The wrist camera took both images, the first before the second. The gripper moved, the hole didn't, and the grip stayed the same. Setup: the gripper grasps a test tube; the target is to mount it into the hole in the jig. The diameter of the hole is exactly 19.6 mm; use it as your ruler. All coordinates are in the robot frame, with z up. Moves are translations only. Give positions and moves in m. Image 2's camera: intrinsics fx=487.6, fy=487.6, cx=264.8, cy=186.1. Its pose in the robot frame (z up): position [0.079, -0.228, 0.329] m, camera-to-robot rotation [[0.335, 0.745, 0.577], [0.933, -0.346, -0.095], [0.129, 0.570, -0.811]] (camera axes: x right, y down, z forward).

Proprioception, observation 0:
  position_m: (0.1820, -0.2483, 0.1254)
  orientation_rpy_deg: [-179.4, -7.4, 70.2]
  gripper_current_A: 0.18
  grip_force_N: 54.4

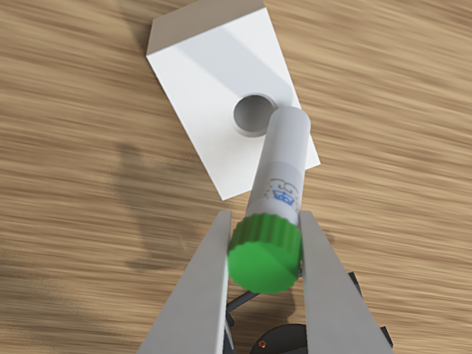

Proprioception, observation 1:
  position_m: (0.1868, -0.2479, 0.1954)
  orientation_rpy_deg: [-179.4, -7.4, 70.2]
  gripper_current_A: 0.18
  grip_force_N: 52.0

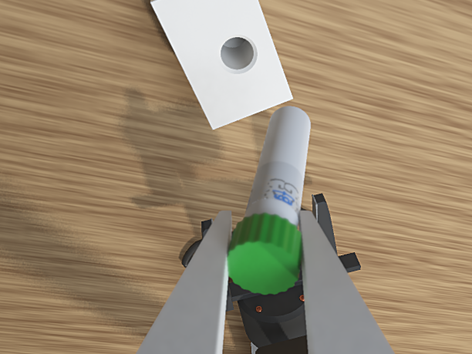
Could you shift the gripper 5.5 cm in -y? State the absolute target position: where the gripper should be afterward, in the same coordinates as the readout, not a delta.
(0.1868, -0.3029, 0.1954)
